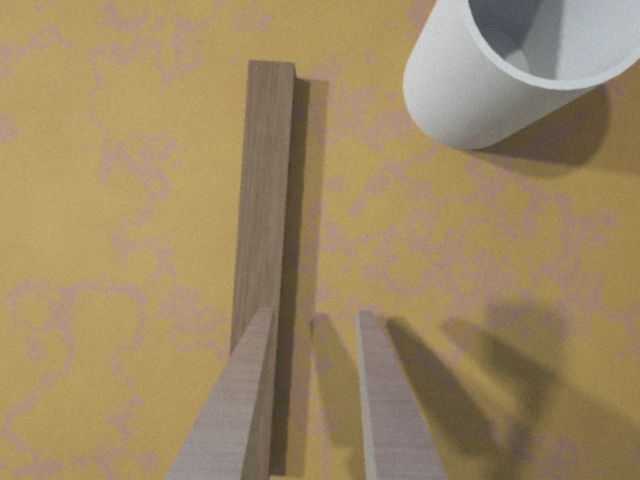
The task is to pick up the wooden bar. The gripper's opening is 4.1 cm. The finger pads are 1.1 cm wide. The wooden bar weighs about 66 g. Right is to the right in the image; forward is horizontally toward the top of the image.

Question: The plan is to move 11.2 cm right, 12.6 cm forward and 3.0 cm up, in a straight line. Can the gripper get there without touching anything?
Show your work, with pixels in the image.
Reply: Path of the gripper's tip: [315, 314] to [593, 16]
Height above the table: 4.4 cm to 7.4 cm
After 12.8 cm, a finger hits the mug at [568, 93].
Answer: No.

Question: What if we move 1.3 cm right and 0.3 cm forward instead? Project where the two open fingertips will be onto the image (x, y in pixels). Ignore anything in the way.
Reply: [300, 306] and [382, 309]
